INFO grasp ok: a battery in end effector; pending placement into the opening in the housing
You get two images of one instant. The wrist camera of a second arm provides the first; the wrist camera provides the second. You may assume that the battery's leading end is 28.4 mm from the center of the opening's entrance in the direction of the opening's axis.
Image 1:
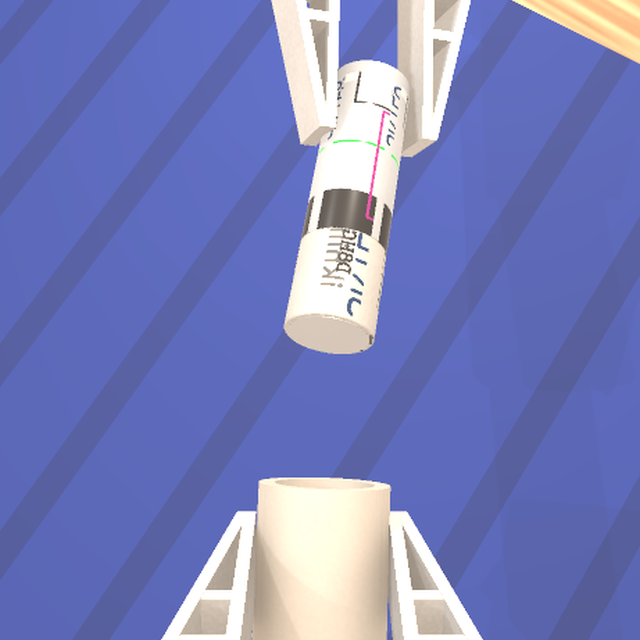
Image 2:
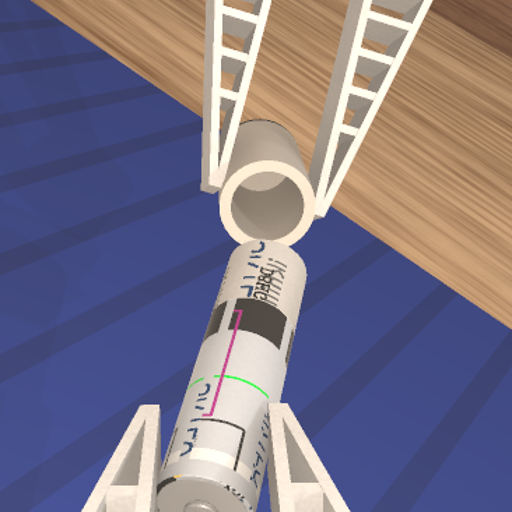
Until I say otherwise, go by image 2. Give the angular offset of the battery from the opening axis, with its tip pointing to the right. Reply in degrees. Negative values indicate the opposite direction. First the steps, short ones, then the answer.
Tip at [267, 269]
50 mm back along its center line: [220, 442]
If it were straight, that would be at [284, 377]
The difference has a component of 75.0 px to the left
At about 5.43 px/mm, that's 75.0 / 5.43 = 13.8 mm
Its rear end leans asin(13.8 / 50) = 16° that way, so its tip points to the right
=> 16

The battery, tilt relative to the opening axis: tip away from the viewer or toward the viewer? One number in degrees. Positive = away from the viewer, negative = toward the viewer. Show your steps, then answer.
Tip at [267, 269]
50 mm back along its center line: [220, 442]
If it were straight, that would be at [284, 377]
The difference has a component of 65.0 px away from the viewer
At about 4.84 px/mm, that's 65.0 / 4.84 = 13.4 mm
Its rear end leans asin(13.4 / 50) = 16° that way, so its tip points toward the viewer
=> -16

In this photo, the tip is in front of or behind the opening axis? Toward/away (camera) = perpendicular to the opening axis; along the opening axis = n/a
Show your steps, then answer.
Image 2: tip at [267, 269], opening at [267, 206]
Image 1: tip at [328, 335], opening at [324, 483]
Let g be the gap along the axis, d the offset away from image 2's camera, and s the offset to the right in image 2
s ≈ -2.5 mm
In image 2 it looks 14.3 mm out along the axis: 0.33 g + 0.94 d + 0.01 s = 14.3
In image 1 it looks 28.8 mm out along the axis: 1.0 g + 0.08 d - 0.04 s = 28.8
Solving: g = 28.3 mm, d = 5.3 mm
=> behind

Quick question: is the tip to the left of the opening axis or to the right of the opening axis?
left
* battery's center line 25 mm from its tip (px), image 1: [346, 230]
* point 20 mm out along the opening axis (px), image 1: [328, 377]
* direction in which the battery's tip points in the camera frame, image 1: [-0.16, 0.86, -0.48]
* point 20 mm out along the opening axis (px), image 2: [272, 233]
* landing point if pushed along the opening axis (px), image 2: [261, 226]
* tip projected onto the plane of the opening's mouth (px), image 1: [323, 480]

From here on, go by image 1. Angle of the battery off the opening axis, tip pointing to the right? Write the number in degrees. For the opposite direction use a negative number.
-7

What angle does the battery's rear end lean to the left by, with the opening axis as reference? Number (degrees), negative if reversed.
-7
